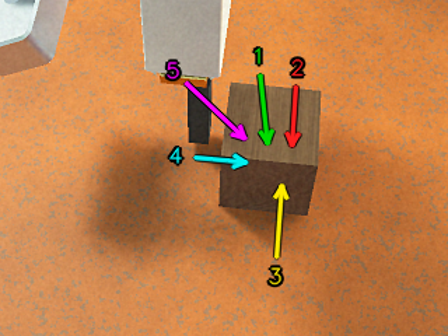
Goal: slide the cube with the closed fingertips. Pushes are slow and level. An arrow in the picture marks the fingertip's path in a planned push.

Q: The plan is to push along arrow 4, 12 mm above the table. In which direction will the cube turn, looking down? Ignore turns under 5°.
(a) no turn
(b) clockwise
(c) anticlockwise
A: a
